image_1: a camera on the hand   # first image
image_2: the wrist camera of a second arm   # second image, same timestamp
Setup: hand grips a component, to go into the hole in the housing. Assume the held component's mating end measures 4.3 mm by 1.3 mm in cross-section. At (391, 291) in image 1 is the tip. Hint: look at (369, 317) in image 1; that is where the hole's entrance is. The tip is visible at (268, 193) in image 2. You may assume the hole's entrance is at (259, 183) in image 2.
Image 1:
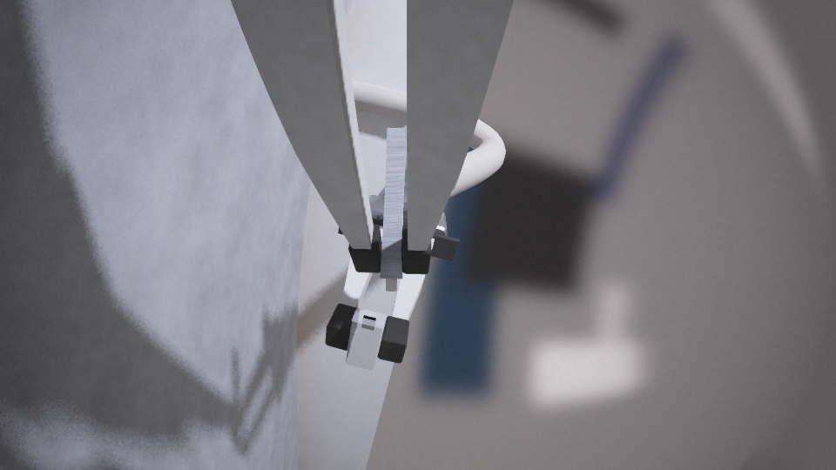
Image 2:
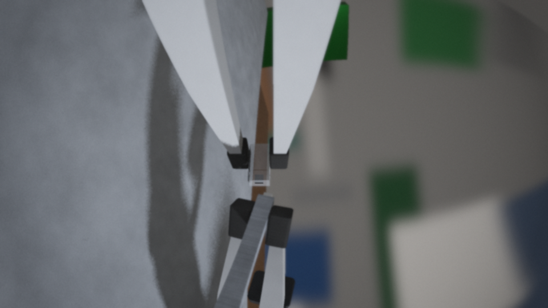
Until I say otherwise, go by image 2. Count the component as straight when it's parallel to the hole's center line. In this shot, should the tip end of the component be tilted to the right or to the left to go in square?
It should be tilted to the left.

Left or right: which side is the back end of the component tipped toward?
Left

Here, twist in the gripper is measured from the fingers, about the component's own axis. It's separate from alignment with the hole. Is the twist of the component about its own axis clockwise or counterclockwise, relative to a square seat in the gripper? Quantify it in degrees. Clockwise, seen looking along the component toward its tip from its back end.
Hard to tell from this view: somewhere between 8 deg clockwise and 26 deg counterclockwise. A closer look or another angle would help.

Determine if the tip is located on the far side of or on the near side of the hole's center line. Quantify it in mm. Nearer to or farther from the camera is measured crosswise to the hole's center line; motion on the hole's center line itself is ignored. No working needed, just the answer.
near side, 8.3 mm

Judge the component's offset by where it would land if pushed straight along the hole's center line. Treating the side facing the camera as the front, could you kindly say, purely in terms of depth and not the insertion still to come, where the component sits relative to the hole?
In front of it

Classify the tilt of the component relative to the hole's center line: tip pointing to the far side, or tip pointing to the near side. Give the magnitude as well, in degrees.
far side, 28 deg

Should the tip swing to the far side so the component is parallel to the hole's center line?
no

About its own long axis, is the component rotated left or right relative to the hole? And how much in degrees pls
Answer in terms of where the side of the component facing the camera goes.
Hard to tell from this view: probably between 18 deg left and 16 deg right. A closer look or another angle would help.
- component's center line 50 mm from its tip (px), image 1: (395, 168)
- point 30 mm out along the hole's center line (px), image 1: (383, 248)
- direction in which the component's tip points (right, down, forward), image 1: [-0.02, 0.99, -0.13]
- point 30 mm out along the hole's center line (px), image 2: (257, 235)
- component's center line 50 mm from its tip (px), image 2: (237, 282)
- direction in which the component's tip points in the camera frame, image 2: [0.20, -0.52, 0.83]
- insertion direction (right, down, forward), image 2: [0.00, -0.87, 0.49]
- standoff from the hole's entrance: 9.1 mm
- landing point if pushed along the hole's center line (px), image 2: (268, 177)
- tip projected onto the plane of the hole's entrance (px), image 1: (387, 309)
